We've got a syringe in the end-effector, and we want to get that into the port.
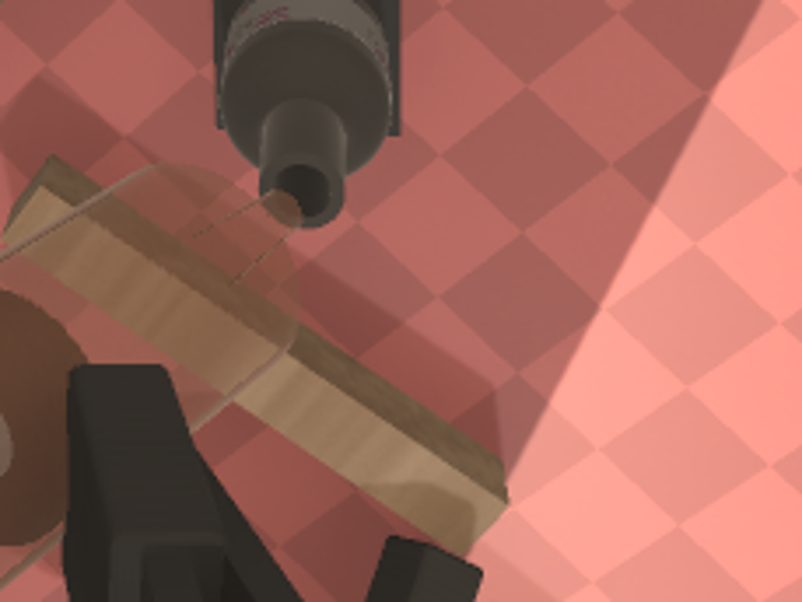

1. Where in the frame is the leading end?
[281, 211]
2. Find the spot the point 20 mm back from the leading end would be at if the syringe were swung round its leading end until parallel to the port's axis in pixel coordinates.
[276, 314]
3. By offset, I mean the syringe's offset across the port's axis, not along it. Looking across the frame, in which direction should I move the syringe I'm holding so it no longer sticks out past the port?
To the right.
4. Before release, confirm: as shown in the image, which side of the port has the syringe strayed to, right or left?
Left
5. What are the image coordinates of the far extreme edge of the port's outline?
[300, 217]
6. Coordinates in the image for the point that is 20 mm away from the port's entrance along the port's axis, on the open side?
[298, 288]
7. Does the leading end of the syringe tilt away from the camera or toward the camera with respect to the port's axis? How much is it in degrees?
1° away
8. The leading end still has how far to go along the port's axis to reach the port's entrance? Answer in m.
0.006 m
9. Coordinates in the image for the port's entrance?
[301, 191]
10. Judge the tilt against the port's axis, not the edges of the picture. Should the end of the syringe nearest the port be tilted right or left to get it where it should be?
left
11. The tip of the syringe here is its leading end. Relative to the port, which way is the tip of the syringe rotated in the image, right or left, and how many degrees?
Right, 27 degrees
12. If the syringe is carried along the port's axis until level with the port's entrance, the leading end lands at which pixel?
[283, 185]
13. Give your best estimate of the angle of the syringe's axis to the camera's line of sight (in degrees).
37
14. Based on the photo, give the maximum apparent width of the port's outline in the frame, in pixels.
61
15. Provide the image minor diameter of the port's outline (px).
52
